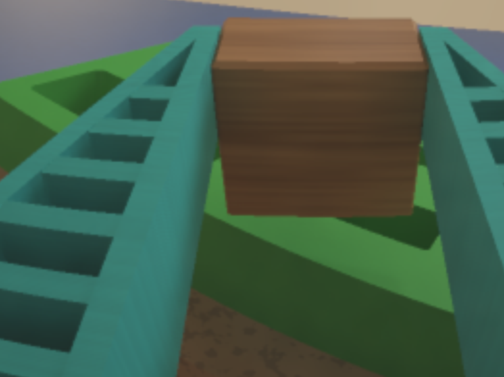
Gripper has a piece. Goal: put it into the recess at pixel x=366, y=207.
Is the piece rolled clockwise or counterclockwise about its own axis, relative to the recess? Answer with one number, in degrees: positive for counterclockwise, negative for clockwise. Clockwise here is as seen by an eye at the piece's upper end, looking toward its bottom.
27.3
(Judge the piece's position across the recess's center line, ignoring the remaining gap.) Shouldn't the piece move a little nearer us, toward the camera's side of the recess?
No
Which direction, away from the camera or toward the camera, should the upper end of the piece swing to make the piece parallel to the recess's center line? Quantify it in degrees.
15.6° away
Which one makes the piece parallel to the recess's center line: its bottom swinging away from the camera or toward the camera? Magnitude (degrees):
15.6° toward
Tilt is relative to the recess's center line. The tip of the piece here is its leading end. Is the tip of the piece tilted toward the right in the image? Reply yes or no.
yes
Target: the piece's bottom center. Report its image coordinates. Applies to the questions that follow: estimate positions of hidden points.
(319, 190)
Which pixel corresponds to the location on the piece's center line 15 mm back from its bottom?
(319, 121)
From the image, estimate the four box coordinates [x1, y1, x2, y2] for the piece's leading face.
[232, 164, 407, 215]
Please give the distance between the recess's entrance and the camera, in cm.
12.5 cm
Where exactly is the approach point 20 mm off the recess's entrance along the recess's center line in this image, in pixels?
(386, 117)
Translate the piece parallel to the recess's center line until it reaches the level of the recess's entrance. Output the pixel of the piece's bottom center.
(310, 238)
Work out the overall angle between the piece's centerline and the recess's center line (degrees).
17.1
